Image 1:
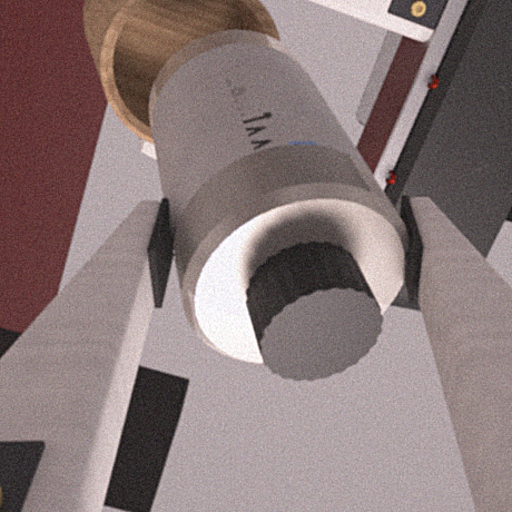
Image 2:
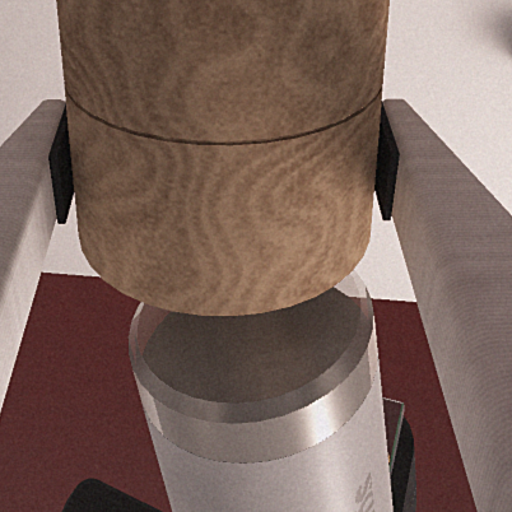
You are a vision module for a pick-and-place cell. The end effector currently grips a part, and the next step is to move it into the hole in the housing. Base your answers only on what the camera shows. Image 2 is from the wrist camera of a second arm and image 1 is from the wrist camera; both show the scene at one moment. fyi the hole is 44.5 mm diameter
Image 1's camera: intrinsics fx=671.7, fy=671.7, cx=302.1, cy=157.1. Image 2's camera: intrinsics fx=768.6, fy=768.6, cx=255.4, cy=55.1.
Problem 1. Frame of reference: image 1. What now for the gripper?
Swing the part's tail end 5 degrees right and 7 degrees toward the top of the picture, pivoting on its leading end. Move the part 5.9 mm left and 6.6 mm toward the top of the picture. Then guide it straight in.
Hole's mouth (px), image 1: [195, 66]
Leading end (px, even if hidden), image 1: [230, 103]
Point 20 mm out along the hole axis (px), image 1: [213, 89]
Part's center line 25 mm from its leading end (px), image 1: [249, 151]
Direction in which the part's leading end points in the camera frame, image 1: [-0.27, -0.53, 0.81]
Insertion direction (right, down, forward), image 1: [-0.36, -0.41, 0.84]
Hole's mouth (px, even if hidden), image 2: [225, 215]
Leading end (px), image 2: [248, 309]
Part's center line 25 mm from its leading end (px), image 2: [267, 409]
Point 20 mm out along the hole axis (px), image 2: [226, 305]
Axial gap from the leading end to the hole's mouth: 14.1 mm
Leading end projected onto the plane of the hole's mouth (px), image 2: [248, 242]
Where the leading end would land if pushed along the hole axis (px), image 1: [217, 86]
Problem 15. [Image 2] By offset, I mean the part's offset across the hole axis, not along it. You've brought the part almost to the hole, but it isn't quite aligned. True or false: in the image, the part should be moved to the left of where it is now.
True
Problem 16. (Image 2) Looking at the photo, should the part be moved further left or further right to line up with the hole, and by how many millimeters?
Further left, 4.0 mm
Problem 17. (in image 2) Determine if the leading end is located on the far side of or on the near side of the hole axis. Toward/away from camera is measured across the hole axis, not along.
Near side
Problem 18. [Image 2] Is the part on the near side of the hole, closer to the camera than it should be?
Yes
